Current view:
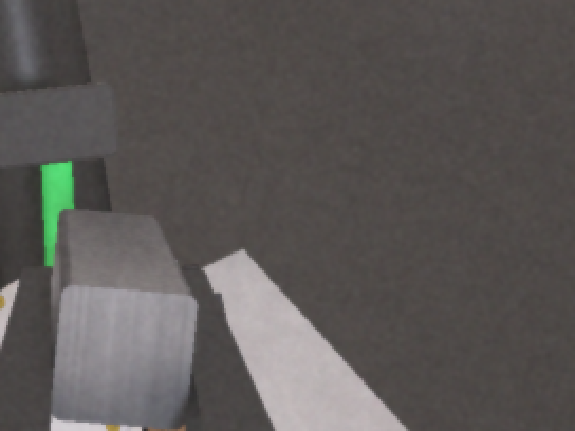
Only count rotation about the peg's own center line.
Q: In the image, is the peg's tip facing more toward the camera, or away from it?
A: away
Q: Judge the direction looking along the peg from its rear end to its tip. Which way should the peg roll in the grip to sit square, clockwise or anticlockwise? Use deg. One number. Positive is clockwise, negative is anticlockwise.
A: -4
